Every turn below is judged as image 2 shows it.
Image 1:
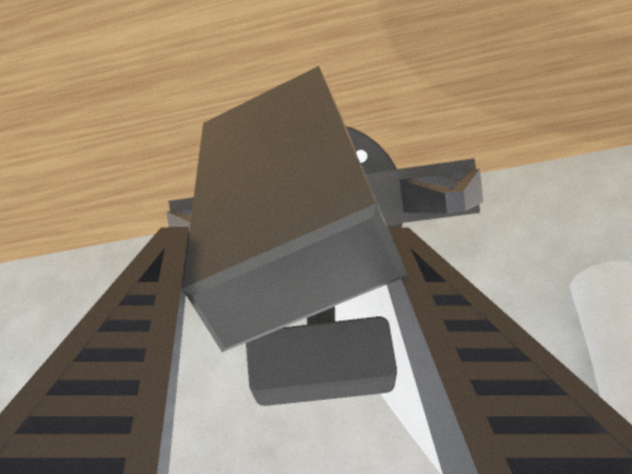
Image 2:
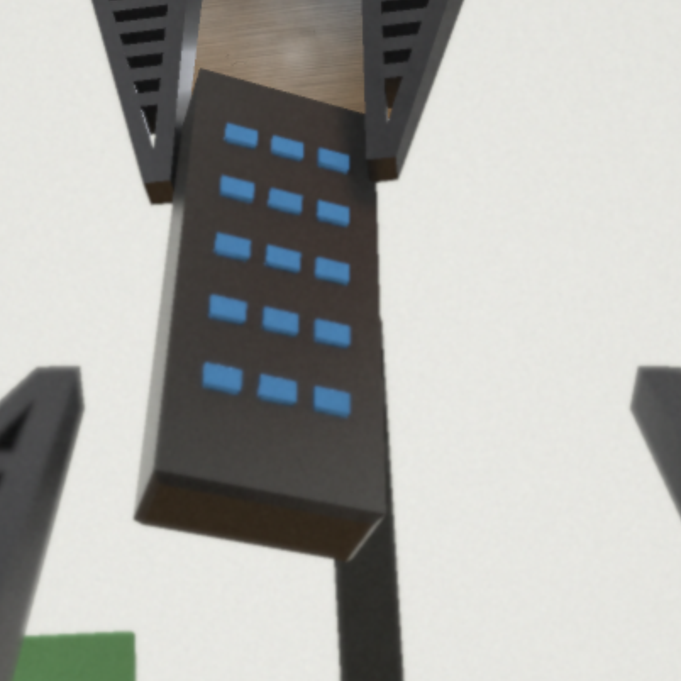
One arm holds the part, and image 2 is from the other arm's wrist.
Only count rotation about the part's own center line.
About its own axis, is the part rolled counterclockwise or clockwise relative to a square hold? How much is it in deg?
clockwise, 27°
